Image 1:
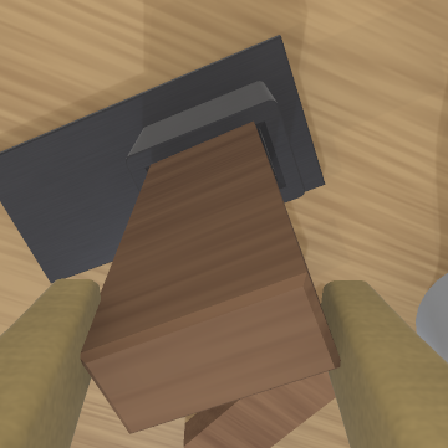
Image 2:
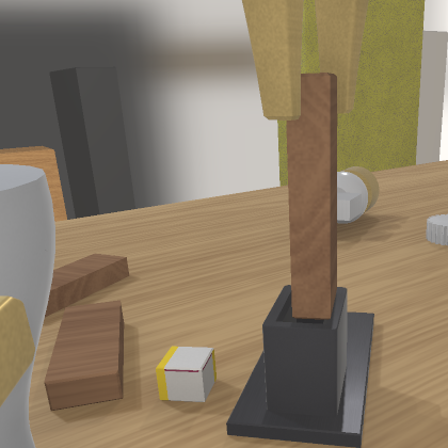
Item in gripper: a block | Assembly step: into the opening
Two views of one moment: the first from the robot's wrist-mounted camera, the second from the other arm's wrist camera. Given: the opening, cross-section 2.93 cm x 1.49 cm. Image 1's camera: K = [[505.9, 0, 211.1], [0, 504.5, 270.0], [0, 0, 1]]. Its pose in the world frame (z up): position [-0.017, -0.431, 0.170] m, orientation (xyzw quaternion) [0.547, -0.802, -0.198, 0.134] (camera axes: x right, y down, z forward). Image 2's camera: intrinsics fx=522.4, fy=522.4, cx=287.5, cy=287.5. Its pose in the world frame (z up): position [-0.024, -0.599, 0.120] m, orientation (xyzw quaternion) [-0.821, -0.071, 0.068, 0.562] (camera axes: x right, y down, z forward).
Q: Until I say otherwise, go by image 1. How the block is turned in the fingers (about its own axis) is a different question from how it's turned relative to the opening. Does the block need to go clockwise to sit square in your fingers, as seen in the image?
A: Yes
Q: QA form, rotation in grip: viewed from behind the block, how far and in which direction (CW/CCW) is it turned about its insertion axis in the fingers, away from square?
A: 23° CCW
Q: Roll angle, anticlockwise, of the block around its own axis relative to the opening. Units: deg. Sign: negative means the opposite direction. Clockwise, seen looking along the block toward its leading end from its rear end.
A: +2
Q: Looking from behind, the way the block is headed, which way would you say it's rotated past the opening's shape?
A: Counterclockwise.
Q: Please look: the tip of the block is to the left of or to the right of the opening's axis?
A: left
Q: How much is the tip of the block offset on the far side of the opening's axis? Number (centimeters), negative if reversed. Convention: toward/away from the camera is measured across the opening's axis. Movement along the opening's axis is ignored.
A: -0.3
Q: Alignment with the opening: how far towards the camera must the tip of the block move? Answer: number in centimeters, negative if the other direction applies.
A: -0.3
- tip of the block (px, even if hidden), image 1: [211, 166]
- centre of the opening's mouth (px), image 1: [216, 177]
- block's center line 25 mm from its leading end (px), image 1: [211, 199]
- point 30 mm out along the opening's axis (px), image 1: [217, 220]
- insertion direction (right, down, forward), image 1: [0.00, -0.46, 0.89]
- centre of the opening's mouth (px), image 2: [307, 304]
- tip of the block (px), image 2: [315, 304]
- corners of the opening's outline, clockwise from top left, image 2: [295, 290], [331, 291], [322, 321], [281, 319]
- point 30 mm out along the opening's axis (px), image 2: [306, 228]
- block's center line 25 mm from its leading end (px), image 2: [315, 241]
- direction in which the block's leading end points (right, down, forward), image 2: [0.03, 0.93, 0.36]
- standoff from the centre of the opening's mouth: 0.0 cm
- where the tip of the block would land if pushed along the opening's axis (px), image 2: [315, 305]
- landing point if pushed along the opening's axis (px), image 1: [211, 166]
